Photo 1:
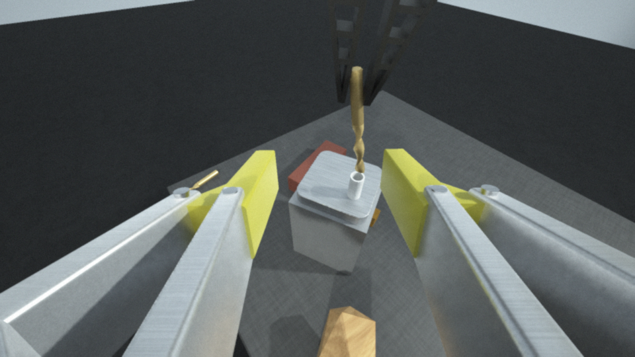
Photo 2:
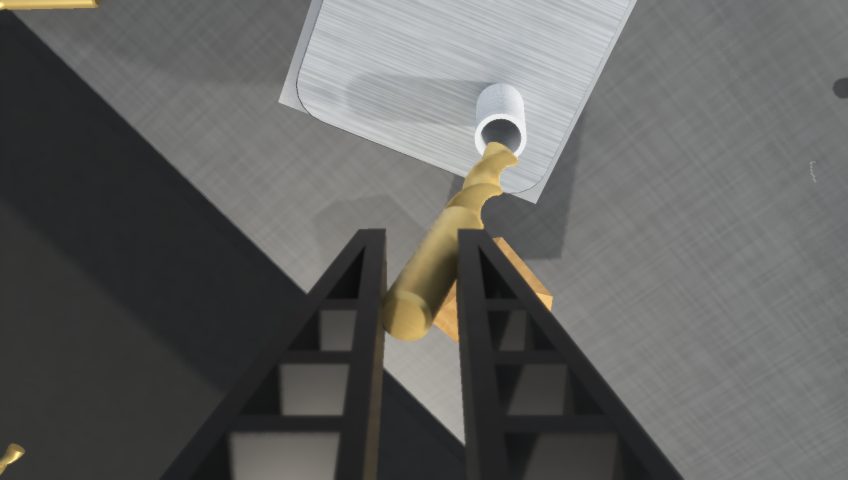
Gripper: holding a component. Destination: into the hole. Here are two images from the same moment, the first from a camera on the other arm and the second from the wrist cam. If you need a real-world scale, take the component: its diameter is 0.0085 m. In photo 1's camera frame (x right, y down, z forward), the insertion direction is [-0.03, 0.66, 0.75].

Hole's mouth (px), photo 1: (357, 176)
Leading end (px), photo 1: (359, 171)
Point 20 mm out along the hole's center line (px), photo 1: (361, 160)
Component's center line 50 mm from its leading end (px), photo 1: (357, 120)
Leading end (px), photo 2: (502, 153)
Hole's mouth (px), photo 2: (500, 138)
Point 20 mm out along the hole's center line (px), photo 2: (501, 168)
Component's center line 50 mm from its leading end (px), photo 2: (456, 231)
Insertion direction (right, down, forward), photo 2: [0.07, -0.43, 0.90]
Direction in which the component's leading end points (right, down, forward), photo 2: [0.26, -0.37, 0.89]
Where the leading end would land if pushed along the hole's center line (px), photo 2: (502, 142)
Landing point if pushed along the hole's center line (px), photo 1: (358, 177)

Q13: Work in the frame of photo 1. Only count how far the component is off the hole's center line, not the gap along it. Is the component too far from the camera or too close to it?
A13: Too close to the camera, by 0.8 mm.

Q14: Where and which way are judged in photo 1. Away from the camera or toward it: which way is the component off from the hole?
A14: toward

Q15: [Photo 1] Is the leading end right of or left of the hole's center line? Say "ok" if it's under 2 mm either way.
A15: ok

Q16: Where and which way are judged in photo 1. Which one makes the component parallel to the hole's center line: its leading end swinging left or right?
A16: Left

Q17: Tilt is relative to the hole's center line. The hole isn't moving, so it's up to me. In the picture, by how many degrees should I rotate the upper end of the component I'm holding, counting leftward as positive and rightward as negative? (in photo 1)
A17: -11°

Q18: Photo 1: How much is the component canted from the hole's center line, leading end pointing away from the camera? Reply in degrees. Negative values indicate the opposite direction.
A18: -1

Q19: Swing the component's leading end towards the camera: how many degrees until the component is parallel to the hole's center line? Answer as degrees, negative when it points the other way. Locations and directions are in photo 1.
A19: -1
